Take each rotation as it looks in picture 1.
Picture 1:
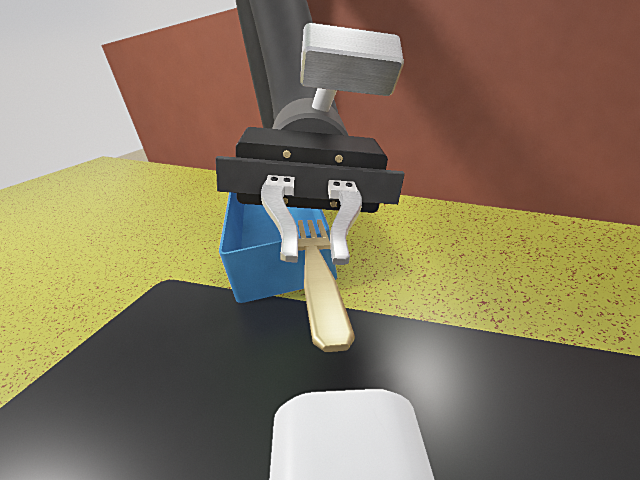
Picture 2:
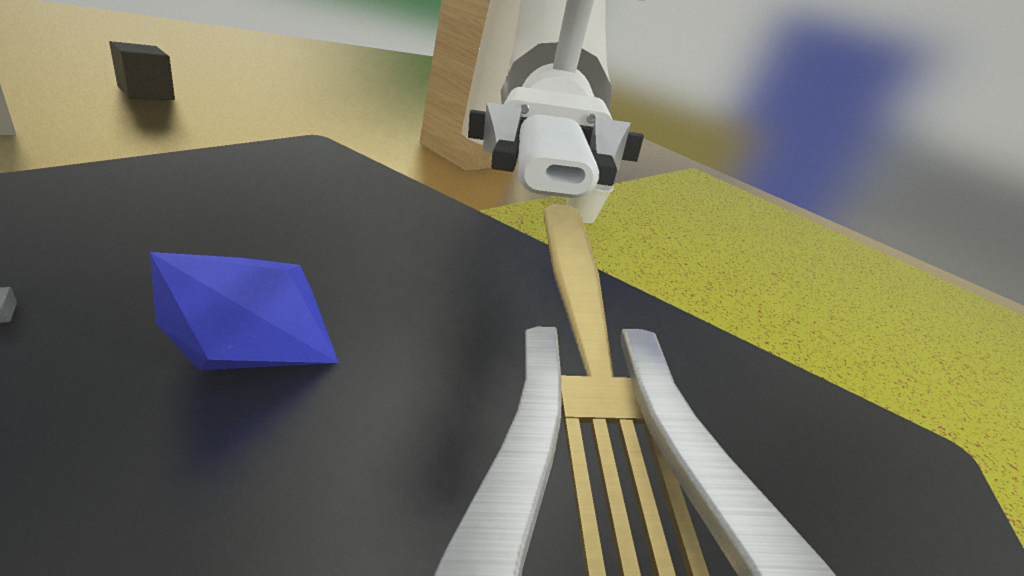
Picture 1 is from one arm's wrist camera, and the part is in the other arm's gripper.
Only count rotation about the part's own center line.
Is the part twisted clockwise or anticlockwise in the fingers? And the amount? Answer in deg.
Anticlockwise, 5°
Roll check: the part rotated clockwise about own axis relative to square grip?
No
